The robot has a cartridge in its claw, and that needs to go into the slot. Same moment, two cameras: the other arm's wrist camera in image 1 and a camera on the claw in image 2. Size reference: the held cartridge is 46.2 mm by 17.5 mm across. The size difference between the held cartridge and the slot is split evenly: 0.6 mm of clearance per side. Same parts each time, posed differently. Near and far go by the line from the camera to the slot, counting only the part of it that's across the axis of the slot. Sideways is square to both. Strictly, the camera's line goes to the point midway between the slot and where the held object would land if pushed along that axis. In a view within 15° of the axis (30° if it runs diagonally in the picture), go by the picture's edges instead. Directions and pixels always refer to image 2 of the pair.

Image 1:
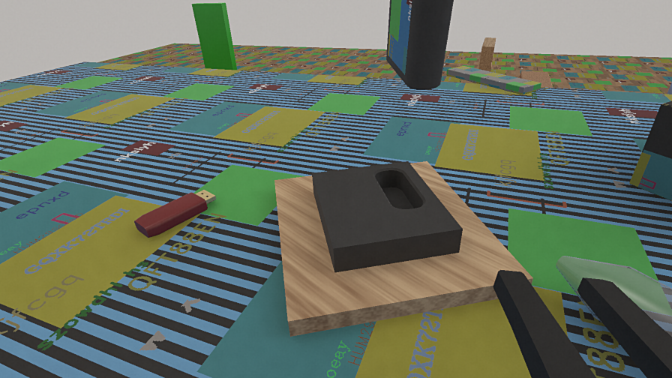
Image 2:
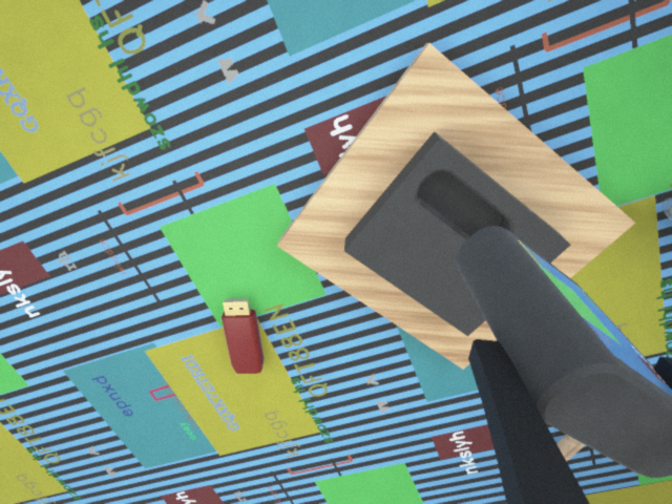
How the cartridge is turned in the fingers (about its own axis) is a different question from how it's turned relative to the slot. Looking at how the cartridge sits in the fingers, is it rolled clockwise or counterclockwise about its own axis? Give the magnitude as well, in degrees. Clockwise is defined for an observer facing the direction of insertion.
clockwise, 32°
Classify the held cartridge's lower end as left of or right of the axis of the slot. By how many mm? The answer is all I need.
right, 1.4 mm
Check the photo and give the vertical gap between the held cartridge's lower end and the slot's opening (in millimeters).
66.8 mm

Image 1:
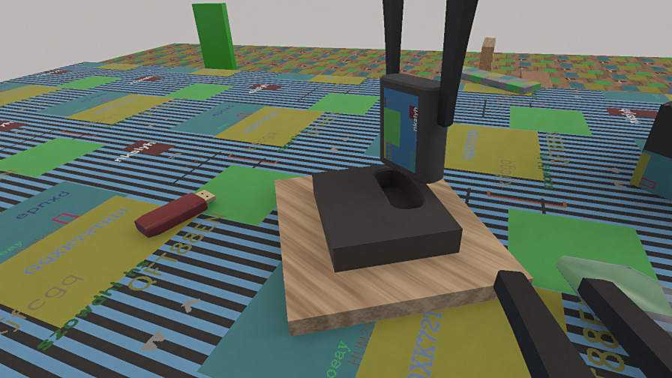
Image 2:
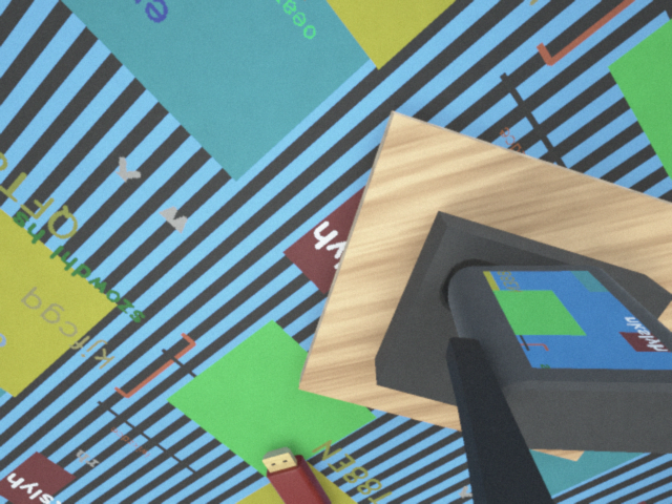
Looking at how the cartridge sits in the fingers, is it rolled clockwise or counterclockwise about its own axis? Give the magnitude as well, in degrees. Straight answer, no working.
counterclockwise, 8°
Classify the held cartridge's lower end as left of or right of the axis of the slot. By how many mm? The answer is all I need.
right, 4.9 mm
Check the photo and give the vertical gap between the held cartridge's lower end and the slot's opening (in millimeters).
8.9 mm

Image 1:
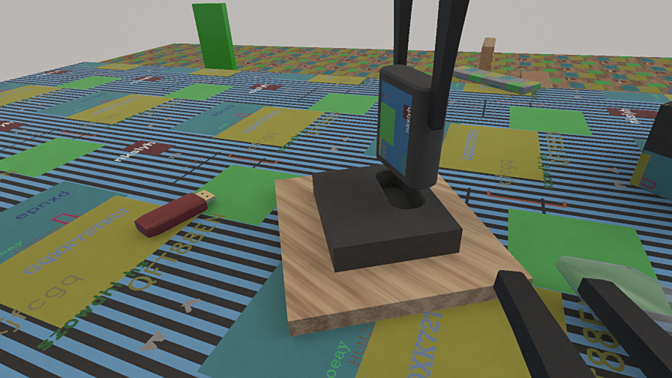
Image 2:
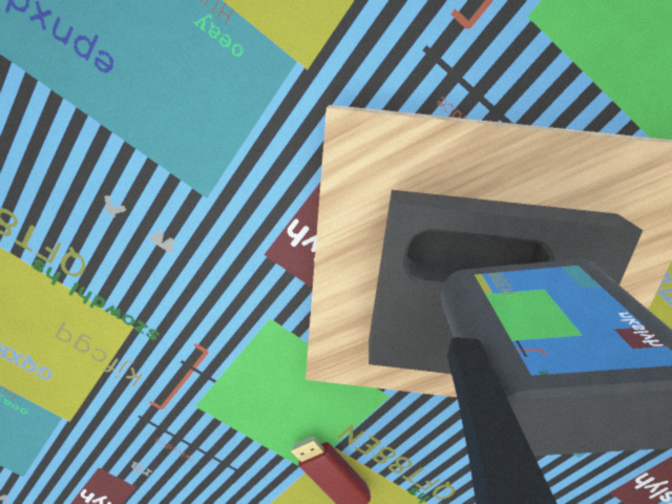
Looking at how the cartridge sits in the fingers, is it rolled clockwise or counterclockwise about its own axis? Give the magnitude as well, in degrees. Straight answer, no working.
counterclockwise, 12°
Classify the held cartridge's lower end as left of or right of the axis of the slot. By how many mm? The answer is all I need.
right, 6.8 mm
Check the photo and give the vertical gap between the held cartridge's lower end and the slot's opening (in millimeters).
15.7 mm

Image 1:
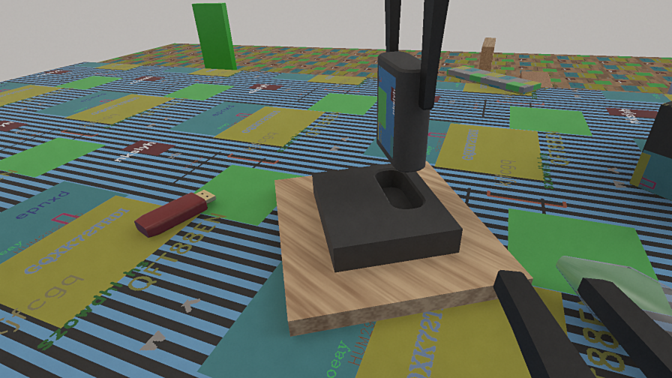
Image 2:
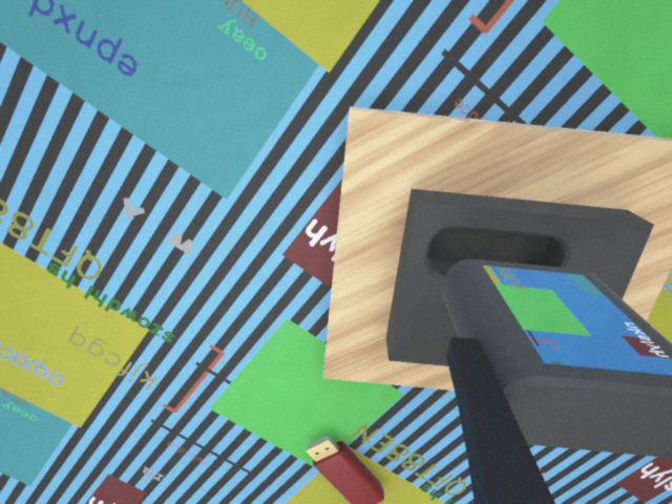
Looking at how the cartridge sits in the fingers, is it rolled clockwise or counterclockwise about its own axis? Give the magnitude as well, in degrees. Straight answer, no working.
0°
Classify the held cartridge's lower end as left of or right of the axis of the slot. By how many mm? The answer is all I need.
0.0 mm
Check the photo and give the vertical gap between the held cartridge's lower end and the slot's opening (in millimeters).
21.2 mm
